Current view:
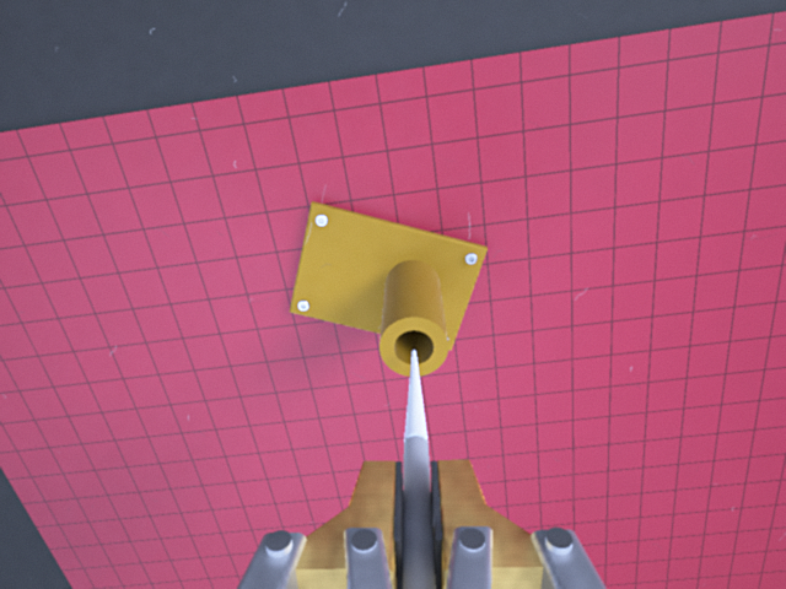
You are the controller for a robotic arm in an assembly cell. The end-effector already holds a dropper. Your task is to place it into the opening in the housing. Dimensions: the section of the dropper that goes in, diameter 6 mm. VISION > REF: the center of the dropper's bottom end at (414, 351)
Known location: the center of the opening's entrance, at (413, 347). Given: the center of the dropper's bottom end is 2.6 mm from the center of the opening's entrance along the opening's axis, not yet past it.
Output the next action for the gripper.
It's lined up and straight, so guide it straight in.

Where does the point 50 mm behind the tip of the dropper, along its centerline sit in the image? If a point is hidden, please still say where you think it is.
(416, 458)

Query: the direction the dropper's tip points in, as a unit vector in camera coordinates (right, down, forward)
[0.01, -0.42, 0.91]

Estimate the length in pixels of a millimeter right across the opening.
3.0

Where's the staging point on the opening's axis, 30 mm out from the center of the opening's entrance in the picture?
(415, 402)

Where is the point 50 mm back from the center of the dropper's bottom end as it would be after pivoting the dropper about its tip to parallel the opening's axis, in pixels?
(416, 458)

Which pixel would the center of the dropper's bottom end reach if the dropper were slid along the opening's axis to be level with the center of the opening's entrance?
(413, 347)

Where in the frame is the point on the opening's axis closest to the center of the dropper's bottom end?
(414, 351)

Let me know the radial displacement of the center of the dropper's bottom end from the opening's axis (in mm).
0.0 mm
